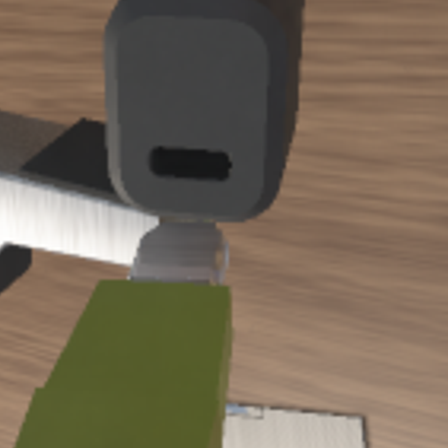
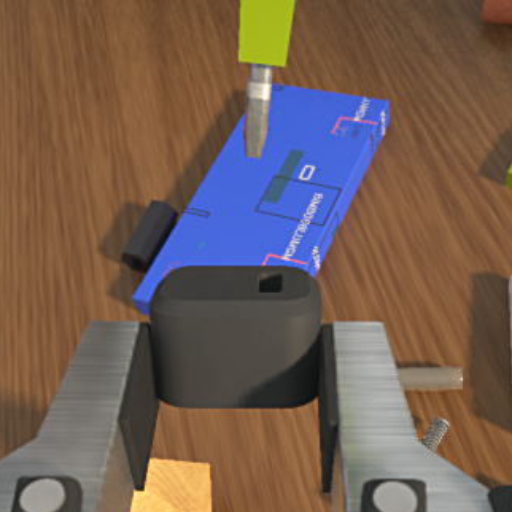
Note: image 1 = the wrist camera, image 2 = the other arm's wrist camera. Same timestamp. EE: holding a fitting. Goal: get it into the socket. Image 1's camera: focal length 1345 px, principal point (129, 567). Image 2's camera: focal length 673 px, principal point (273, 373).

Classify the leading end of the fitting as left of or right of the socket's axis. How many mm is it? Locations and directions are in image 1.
Right, 2 mm

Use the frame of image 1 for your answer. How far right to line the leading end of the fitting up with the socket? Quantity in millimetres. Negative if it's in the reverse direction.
-2

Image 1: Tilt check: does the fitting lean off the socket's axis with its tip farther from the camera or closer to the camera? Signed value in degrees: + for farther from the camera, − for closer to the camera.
-5.8

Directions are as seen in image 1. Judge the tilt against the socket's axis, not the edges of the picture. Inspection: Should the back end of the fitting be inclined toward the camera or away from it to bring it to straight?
The back end should be inclined 5.8° toward the camera.

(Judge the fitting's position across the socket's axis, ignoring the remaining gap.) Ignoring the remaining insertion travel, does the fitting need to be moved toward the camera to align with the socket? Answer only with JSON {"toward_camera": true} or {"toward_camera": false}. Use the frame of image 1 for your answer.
{"toward_camera": false}

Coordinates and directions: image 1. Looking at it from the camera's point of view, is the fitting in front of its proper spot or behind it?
front
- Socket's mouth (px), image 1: (190, 164)
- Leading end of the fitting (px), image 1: (190, 230)
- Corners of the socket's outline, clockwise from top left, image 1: (149, 146), (231, 152), (230, 182), (150, 176)
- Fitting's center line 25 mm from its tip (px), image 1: (137, 408)
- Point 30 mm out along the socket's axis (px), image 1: (132, 321)
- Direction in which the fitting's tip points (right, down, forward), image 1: [0.20, -0.76, 0.62]
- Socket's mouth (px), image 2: (270, 282)
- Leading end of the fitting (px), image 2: (252, 154)
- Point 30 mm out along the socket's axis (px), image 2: (269, 56)
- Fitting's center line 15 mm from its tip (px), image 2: (263, 34)
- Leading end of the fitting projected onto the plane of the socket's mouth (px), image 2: (254, 275)
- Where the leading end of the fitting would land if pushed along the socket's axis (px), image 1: (219, 144)

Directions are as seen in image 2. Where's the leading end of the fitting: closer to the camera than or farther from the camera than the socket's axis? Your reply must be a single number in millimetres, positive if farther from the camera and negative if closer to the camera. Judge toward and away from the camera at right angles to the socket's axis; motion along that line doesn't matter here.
3

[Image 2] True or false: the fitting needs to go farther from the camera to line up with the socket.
False
